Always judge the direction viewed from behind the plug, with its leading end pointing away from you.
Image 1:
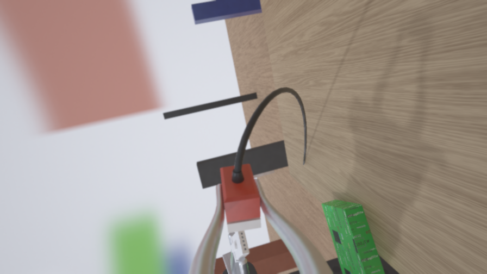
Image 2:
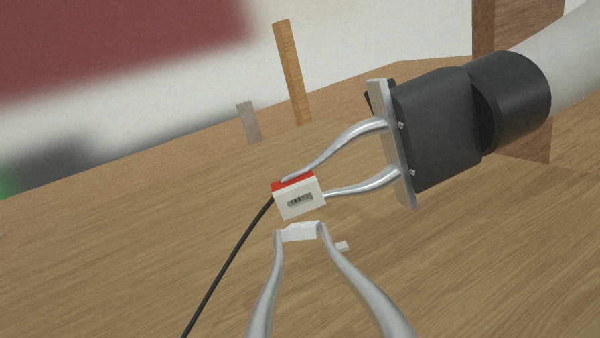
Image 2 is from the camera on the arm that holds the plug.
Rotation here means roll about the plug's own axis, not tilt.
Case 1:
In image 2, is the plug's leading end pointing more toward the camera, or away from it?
away
